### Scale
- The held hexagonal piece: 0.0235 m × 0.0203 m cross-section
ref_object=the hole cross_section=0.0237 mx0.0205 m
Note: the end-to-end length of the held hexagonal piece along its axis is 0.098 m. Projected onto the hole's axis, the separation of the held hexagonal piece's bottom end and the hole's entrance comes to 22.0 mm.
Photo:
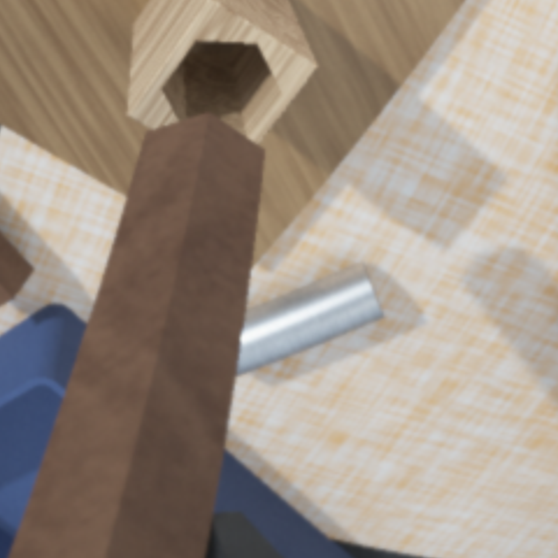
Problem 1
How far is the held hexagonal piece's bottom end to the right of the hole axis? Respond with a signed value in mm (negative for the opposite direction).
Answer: -5.3

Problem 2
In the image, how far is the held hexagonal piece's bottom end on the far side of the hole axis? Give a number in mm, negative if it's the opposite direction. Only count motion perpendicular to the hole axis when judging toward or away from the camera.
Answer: 3.4

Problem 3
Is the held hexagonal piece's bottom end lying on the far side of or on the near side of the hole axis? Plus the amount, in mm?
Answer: 3.4 mm to the far side

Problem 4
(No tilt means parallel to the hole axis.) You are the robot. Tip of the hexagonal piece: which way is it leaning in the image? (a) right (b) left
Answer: a

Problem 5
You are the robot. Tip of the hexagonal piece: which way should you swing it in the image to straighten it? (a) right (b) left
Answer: b

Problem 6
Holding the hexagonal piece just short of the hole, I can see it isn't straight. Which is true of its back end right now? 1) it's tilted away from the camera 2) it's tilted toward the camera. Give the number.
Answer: 1

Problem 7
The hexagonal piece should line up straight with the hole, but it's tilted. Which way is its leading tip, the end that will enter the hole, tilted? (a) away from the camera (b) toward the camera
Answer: b

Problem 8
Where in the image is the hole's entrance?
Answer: (222,91)

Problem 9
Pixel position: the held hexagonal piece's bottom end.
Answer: (202,165)

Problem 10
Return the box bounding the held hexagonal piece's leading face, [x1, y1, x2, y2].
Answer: [146, 115, 260, 210]

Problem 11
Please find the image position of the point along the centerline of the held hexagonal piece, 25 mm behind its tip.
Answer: (180,268)

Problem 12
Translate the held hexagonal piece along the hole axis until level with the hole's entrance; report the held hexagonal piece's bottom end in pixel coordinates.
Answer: (197,111)

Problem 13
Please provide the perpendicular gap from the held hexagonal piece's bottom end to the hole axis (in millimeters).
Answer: 6.3
